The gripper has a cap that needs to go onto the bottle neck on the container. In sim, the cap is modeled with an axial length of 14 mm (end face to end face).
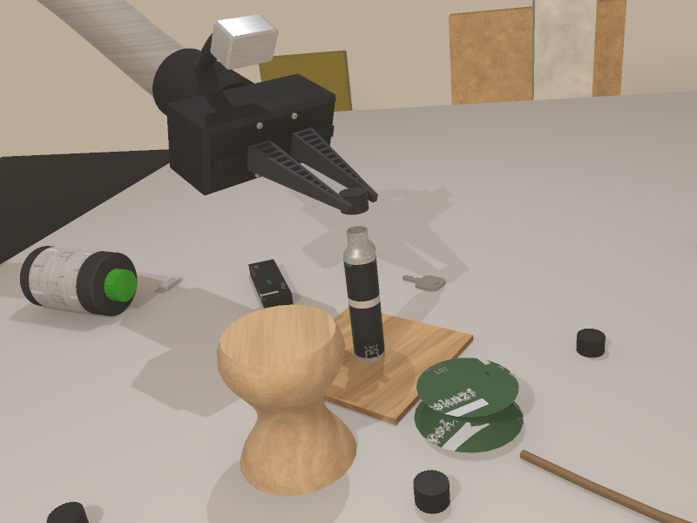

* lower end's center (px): (354, 209)
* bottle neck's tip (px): (356, 229)
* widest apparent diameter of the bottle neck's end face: 21 px
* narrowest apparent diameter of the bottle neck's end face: 8 px
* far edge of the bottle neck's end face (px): (356, 226)
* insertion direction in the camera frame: [0.10, 0.91, 0.40]
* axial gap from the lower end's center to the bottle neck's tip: 15.5 mm
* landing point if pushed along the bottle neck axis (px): (356, 229)
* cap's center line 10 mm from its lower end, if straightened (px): (353, 196)
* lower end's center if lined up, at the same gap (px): (354, 209)
